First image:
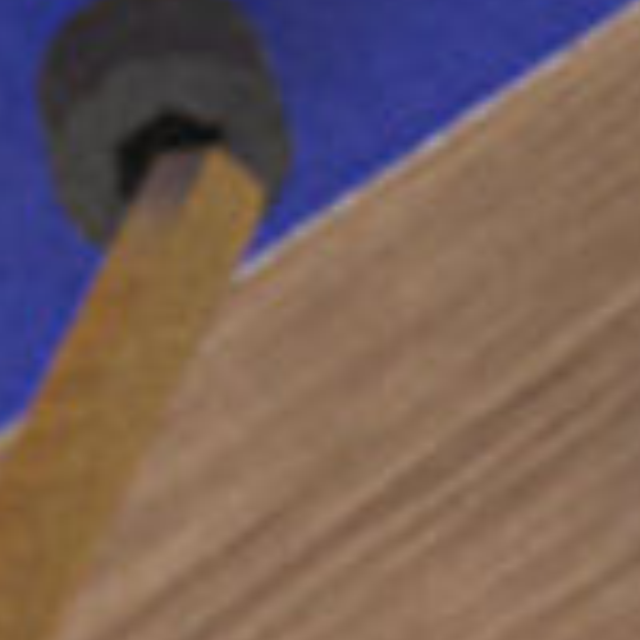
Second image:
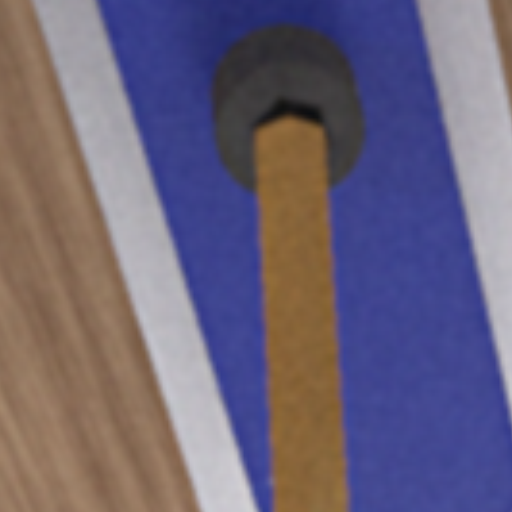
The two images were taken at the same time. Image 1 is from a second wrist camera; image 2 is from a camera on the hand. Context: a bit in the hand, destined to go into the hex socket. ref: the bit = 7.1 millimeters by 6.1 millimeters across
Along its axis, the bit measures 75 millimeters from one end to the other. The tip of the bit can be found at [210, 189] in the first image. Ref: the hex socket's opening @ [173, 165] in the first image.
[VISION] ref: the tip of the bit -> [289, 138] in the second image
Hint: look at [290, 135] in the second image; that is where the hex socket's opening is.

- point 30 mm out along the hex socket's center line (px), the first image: [251, 466]
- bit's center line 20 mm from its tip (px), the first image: [92, 424]
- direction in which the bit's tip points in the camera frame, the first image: [0.37, -0.70, 0.61]
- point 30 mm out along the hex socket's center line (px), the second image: [315, 289]
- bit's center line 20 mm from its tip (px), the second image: [300, 324]
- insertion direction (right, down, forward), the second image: [-0.09, -0.56, 0.82]
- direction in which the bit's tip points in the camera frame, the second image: [-0.06, -0.88, 0.46]
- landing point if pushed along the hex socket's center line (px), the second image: [286, 117]
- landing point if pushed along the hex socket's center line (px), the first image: [199, 148]

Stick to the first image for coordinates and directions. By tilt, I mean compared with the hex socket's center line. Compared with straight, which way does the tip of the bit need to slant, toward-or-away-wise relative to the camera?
Away from the camera

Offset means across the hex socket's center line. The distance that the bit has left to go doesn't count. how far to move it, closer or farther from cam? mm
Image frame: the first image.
farther, 1 mm

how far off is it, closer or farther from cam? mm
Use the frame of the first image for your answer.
closer, 1 mm

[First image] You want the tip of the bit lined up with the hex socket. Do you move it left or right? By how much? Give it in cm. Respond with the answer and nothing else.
0.2 cm left

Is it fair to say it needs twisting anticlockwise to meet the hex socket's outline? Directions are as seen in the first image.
Yes

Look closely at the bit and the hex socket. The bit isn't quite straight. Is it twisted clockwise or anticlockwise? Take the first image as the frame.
clockwise
